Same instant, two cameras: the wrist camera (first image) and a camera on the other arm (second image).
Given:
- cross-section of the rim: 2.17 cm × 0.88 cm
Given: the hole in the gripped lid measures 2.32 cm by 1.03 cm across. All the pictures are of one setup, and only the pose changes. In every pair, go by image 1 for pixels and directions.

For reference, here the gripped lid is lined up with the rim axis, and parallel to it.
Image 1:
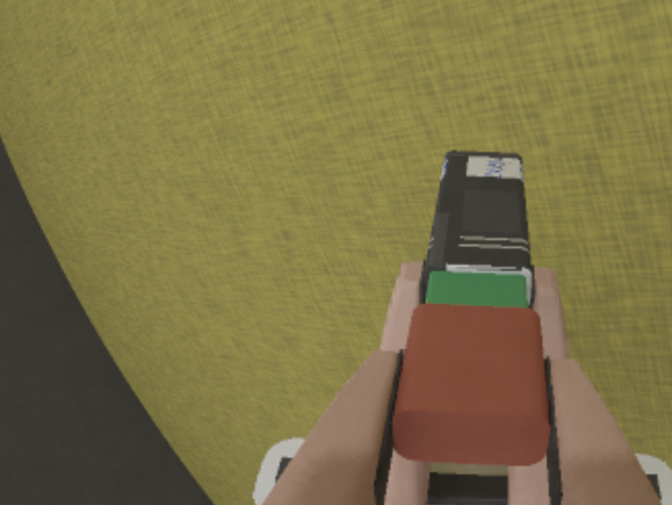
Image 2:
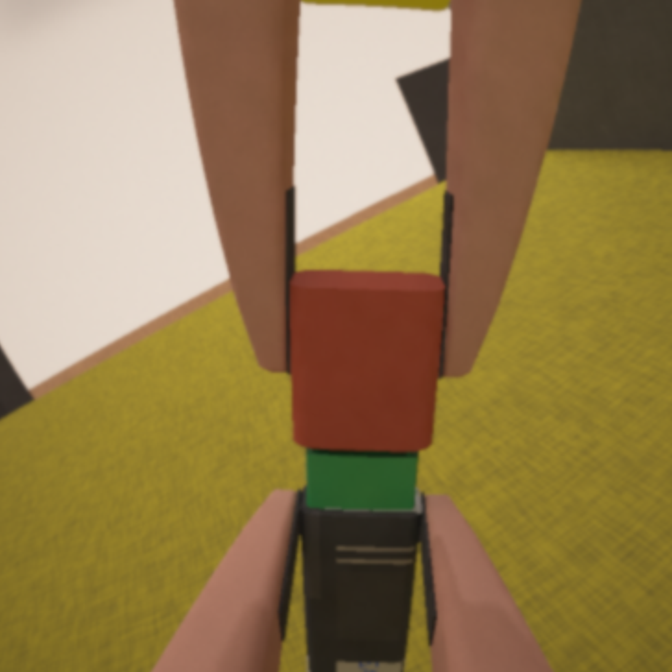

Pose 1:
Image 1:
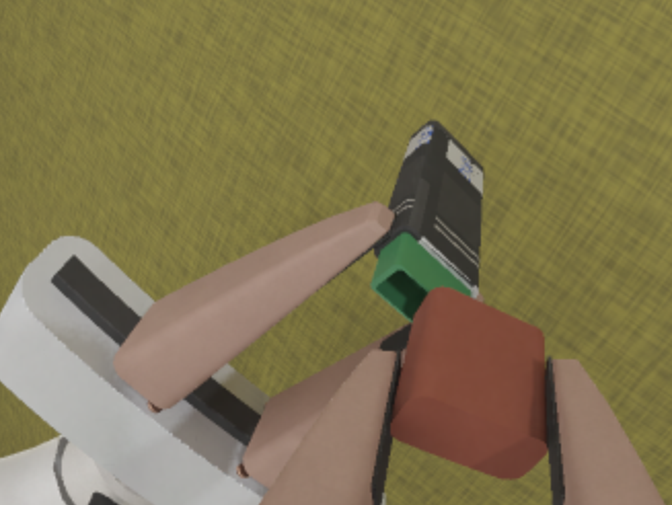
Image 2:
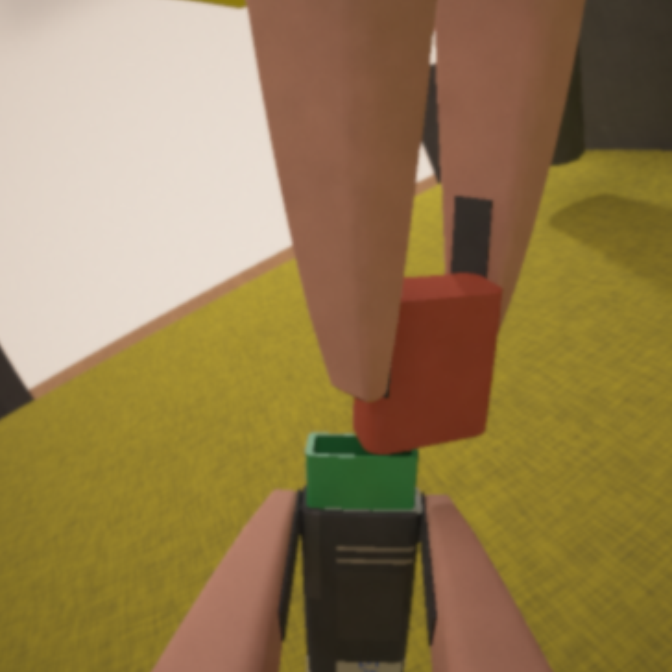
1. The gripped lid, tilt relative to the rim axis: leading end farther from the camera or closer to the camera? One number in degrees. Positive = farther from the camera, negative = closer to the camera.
-2

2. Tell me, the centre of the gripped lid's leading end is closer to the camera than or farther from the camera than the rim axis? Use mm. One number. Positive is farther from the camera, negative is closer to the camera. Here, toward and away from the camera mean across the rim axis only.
3

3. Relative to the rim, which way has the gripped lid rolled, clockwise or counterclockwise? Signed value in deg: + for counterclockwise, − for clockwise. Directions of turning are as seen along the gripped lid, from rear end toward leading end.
19

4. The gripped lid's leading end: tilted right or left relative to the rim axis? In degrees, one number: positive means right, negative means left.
2

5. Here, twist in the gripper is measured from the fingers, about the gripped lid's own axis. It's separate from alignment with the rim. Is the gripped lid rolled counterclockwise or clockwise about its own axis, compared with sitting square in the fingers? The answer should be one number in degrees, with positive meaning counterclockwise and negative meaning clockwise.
-26
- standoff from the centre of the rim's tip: 1 mm

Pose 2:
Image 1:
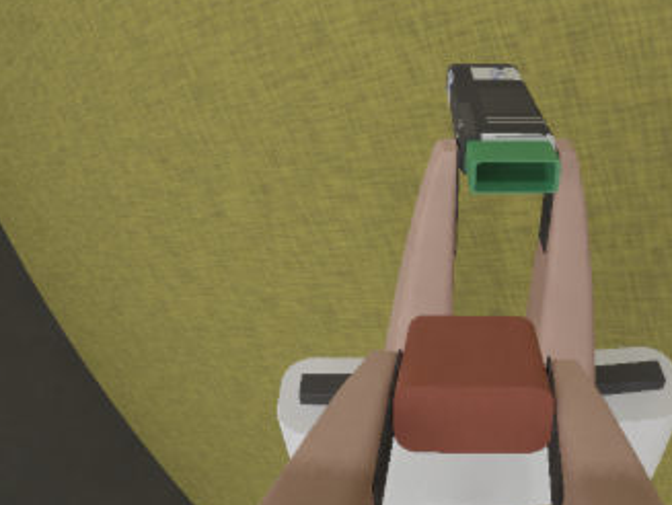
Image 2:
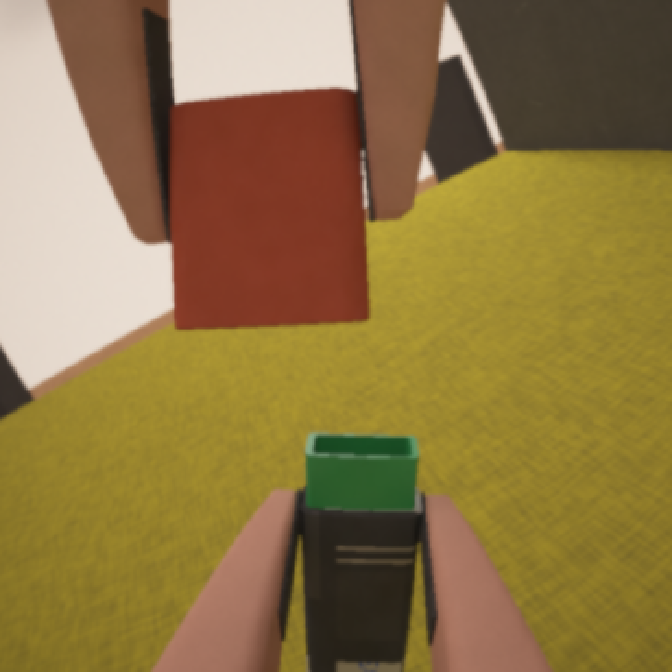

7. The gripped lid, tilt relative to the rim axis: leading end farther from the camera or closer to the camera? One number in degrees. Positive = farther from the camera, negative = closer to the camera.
16

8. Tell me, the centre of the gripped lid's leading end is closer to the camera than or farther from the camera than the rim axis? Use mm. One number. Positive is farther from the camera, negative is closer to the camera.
20

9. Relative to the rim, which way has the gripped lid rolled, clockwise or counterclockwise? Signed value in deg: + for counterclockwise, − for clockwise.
0

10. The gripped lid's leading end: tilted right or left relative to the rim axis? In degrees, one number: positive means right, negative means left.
1

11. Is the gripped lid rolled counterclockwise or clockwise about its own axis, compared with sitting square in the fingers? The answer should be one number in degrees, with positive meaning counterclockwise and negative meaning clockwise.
1
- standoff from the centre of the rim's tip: 32 mm

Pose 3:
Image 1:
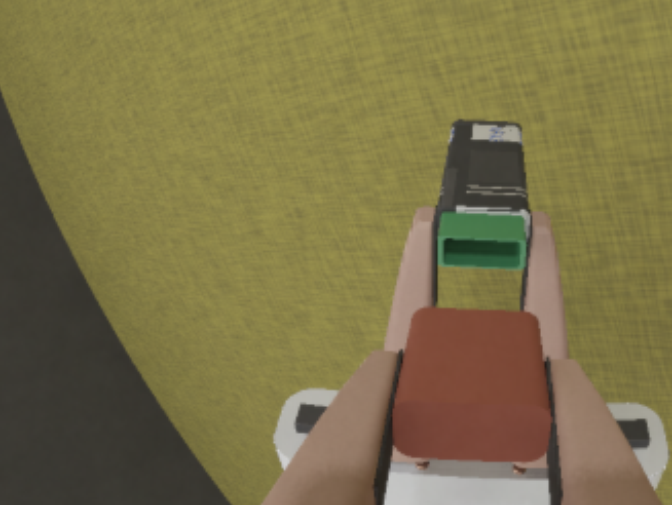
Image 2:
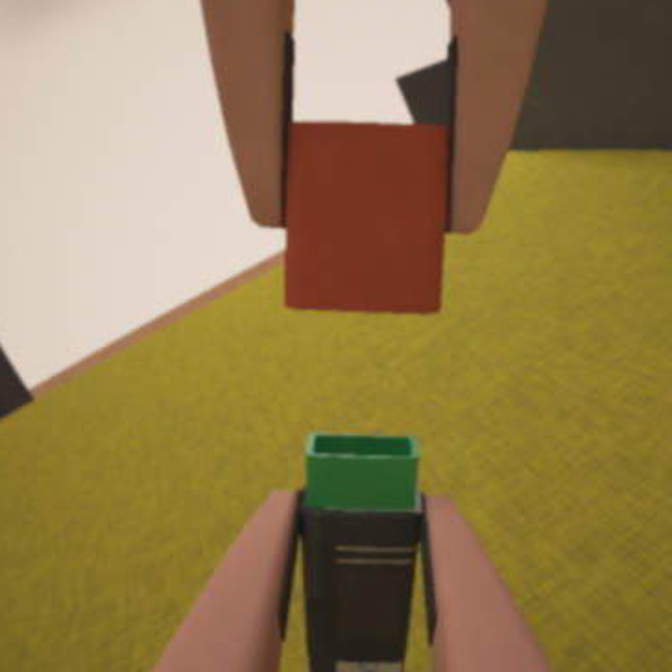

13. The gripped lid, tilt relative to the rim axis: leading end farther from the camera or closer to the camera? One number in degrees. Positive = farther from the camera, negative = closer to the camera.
6

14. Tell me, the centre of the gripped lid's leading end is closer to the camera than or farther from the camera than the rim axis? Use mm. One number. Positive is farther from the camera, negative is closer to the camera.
2

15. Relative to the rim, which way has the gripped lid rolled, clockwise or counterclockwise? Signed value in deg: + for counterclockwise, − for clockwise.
0

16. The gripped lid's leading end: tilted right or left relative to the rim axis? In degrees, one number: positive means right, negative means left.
0

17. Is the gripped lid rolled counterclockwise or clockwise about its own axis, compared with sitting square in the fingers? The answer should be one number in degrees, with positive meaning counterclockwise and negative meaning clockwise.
0
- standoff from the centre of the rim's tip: 29 mm

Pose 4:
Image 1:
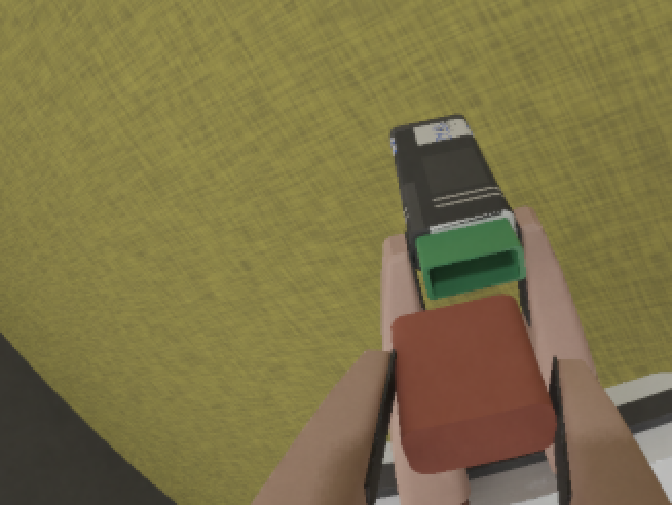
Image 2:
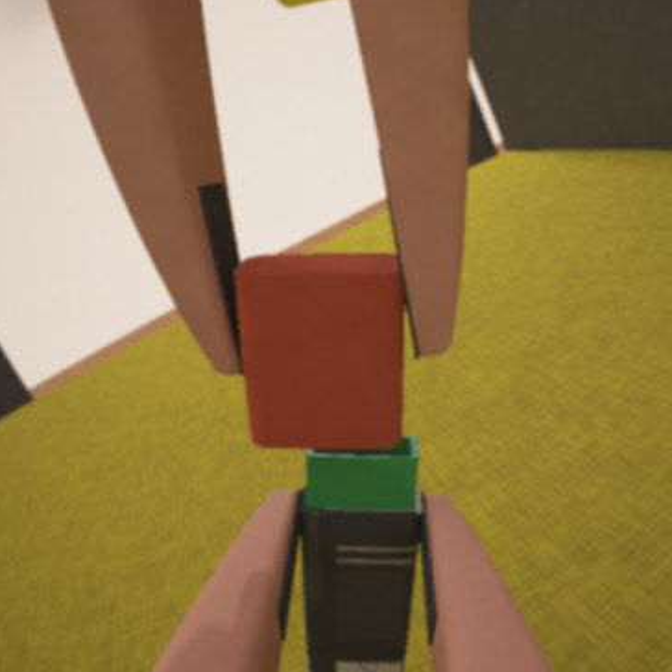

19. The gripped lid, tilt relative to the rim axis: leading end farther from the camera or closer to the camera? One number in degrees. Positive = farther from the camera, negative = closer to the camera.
-2

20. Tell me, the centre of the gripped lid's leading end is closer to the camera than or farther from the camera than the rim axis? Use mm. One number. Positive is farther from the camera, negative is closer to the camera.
7

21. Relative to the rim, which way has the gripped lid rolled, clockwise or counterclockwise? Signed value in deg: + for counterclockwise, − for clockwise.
1

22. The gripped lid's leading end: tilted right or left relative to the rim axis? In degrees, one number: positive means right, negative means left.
2

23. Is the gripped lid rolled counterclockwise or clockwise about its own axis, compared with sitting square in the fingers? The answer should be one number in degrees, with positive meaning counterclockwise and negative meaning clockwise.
11
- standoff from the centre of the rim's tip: 7 mm

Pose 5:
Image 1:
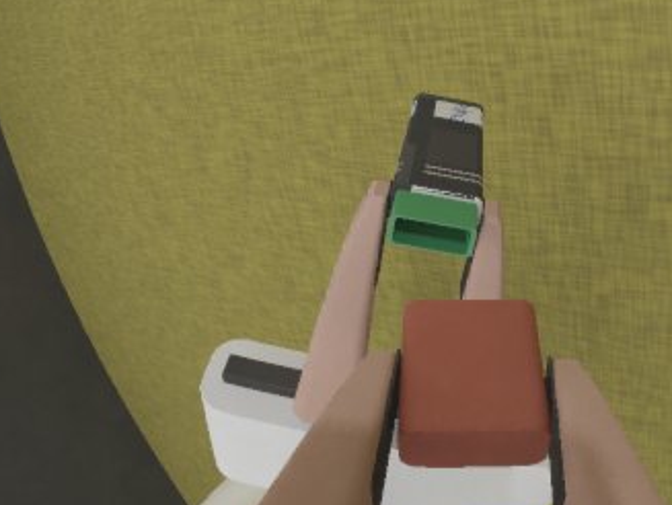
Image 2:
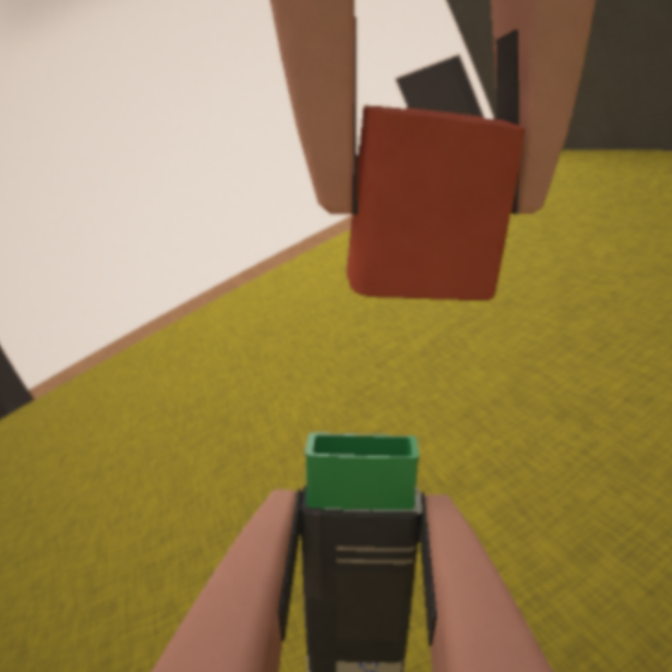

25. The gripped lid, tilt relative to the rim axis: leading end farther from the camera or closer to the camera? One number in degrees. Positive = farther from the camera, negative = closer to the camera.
-8

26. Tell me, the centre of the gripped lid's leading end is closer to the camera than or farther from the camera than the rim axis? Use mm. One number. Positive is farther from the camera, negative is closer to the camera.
-1

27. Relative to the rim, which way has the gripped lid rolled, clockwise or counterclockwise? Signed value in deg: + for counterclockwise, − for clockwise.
9

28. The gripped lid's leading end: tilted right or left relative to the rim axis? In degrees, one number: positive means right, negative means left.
-3

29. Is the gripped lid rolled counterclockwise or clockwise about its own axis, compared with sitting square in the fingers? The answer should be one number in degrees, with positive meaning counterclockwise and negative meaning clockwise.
0
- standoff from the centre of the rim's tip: 32 mm
